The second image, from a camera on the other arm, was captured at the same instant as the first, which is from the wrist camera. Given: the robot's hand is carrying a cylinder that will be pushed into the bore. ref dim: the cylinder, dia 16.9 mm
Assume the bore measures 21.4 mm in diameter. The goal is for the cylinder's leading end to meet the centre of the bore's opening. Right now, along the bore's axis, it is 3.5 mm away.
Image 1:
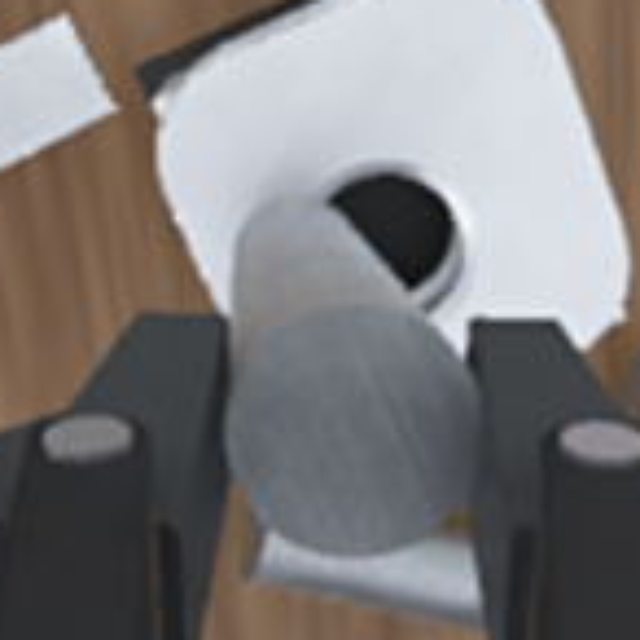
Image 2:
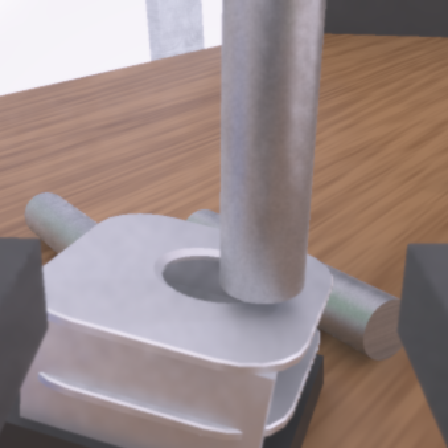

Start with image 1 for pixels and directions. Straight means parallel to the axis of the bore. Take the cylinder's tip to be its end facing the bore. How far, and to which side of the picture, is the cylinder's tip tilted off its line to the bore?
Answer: 3° to the left
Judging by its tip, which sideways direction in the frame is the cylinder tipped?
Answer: Left
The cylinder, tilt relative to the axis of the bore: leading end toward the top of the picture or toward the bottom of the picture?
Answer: Down
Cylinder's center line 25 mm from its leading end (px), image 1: [305, 287]
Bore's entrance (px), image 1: [386, 254]
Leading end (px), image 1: [296, 261]
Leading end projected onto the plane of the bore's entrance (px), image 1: [296, 254]
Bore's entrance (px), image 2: [213, 273]
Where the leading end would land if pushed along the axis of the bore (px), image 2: [259, 296]
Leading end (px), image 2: [262, 281]
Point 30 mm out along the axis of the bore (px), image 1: [398, 321]
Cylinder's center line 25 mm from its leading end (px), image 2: [267, 161]
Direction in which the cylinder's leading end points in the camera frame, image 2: [-0.02, 0.84, 0.55]
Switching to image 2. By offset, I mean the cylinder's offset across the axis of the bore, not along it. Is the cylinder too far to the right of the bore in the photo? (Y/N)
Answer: Y
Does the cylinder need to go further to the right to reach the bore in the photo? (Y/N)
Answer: N
